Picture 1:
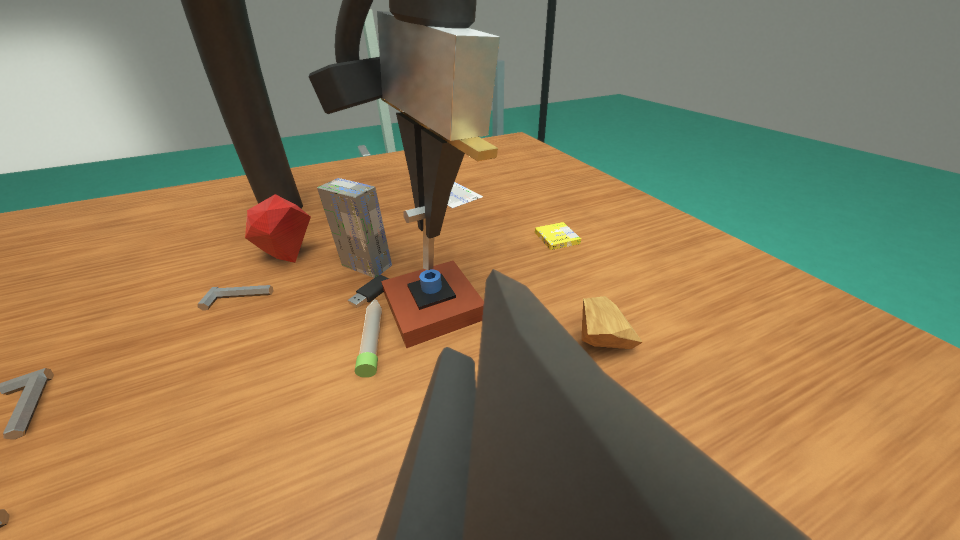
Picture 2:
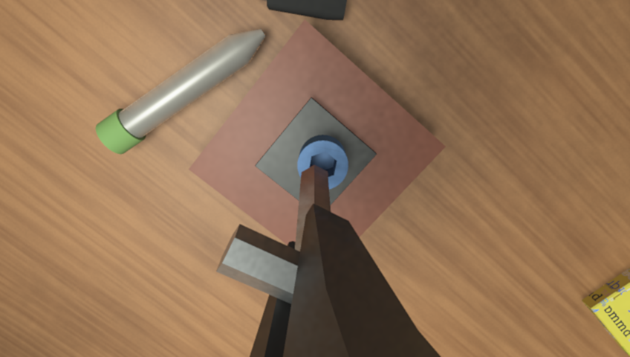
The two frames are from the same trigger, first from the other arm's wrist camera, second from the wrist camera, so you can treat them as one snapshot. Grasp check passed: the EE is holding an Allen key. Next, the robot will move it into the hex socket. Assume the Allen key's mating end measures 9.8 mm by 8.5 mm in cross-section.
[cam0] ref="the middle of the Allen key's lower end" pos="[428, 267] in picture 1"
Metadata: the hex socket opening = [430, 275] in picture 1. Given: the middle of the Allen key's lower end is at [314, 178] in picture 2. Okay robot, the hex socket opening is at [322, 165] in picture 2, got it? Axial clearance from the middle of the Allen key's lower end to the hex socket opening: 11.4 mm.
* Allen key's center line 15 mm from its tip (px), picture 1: [428, 252]
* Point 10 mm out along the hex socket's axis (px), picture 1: [428, 266]
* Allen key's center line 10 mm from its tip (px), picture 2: [314, 191]
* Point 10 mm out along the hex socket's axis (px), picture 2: [323, 173]
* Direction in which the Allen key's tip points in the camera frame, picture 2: [0.00, -0.40, 0.92]
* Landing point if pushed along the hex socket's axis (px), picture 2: [314, 169]
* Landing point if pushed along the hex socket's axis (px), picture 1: [429, 277]

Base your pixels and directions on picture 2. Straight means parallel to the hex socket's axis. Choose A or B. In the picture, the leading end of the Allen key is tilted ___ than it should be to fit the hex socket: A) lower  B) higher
B

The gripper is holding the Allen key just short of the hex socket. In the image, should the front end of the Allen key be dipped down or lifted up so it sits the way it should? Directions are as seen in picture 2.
down

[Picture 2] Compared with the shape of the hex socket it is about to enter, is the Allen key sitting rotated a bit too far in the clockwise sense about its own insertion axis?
No

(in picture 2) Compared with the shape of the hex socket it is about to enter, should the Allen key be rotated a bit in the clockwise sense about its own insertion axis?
Yes

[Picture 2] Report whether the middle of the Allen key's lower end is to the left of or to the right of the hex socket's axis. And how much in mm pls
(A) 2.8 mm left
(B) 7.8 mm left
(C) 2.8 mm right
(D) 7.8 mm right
A

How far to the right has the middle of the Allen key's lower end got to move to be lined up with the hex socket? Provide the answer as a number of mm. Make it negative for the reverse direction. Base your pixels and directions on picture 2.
2.8

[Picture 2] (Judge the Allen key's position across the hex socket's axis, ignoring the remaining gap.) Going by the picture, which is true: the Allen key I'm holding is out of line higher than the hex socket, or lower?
lower

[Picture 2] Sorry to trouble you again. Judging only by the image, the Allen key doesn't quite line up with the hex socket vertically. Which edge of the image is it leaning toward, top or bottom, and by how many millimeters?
Bottom, 1.3 mm
